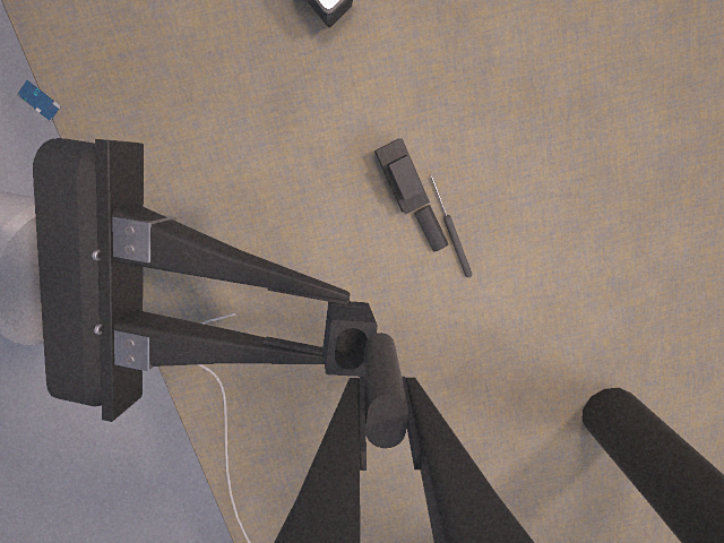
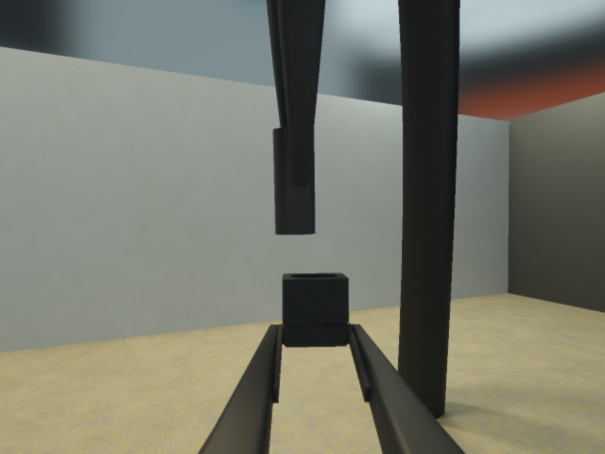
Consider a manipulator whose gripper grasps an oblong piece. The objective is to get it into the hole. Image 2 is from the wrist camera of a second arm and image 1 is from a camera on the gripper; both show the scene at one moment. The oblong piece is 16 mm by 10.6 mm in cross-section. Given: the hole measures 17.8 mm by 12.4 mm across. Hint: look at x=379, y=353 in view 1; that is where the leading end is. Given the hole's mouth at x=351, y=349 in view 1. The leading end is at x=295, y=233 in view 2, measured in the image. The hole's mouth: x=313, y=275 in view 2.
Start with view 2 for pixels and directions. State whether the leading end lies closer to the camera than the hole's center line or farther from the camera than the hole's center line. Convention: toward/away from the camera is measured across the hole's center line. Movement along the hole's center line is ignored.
Farther
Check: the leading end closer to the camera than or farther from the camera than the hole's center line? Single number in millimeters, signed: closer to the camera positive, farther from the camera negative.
-7
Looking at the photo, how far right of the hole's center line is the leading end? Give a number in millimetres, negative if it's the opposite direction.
-7
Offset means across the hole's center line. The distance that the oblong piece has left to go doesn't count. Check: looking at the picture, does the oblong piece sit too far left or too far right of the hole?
Too far left
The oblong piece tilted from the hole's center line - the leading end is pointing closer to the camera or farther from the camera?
Farther
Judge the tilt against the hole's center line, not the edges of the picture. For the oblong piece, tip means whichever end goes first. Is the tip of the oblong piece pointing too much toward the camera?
No
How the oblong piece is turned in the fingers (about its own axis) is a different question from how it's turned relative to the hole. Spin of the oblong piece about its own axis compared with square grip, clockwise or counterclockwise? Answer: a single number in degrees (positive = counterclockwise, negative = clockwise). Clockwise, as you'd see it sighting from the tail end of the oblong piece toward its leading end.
-6
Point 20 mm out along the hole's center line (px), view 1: x=357, y=375
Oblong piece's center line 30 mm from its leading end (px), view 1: x=384, y=400
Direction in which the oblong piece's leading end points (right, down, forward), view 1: [0.00, -0.26, 0.97]
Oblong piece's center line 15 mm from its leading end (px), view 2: x=294, y=195
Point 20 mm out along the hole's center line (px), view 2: x=313, y=222
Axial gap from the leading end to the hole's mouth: 16 mm
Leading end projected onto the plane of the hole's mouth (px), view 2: x=295, y=273
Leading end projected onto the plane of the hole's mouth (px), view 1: x=372, y=334
